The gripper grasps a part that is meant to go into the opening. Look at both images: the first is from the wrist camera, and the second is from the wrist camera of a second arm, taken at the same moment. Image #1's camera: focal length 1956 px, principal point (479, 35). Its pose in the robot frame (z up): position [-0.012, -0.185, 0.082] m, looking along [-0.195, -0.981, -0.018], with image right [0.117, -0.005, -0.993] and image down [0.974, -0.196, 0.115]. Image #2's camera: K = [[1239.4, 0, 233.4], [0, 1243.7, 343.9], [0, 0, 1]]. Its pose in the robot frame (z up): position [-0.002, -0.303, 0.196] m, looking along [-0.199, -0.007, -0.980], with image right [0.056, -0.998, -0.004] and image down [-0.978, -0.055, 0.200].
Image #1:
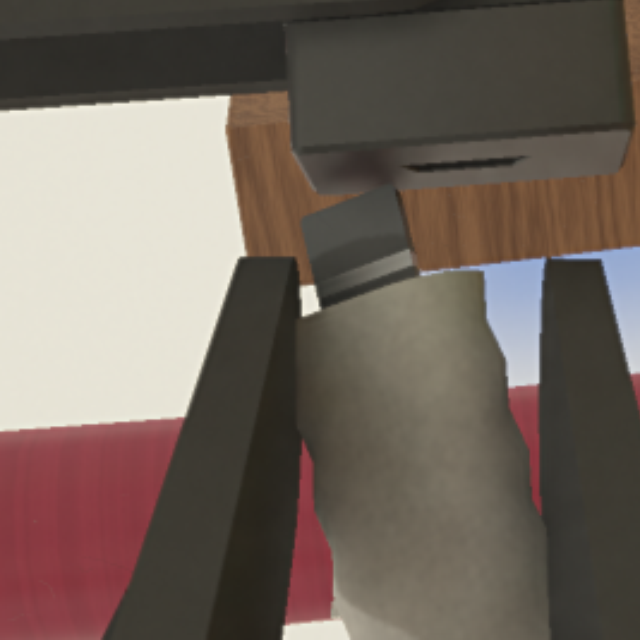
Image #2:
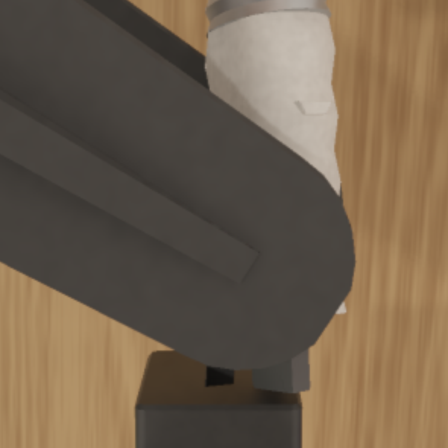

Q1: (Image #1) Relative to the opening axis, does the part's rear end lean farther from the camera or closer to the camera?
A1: closer
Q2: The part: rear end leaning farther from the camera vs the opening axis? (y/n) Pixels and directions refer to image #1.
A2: no
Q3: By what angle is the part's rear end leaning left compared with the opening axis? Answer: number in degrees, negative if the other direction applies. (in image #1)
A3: -9.8
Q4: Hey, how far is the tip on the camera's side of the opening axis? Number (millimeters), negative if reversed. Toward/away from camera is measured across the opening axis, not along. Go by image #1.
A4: -6.0
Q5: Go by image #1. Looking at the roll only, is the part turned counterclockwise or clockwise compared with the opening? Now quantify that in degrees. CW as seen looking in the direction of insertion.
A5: counterclockwise, 28.2°
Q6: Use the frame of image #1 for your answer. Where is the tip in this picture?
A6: (355, 201)
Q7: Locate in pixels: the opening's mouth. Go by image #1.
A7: (466, 165)
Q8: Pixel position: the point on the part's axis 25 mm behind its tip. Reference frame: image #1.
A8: (449, 599)
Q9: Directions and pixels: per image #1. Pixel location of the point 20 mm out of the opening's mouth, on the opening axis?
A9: (491, 502)
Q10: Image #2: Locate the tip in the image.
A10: (283, 389)
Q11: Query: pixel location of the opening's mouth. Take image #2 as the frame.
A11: (219, 375)
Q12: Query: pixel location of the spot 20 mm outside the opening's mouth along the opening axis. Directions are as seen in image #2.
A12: (219, 162)
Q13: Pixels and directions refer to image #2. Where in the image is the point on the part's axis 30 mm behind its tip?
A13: (267, 46)
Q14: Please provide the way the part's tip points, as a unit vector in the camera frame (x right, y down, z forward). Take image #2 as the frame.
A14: [0.05, 1.00, 0.07]
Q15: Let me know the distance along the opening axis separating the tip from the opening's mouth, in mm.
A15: 0.7 mm
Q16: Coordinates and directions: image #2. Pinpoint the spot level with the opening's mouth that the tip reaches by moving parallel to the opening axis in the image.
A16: (283, 397)
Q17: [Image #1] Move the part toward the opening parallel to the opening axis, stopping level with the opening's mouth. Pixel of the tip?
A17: (354, 190)
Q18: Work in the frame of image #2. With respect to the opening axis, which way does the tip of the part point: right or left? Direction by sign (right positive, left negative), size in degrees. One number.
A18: 2.9
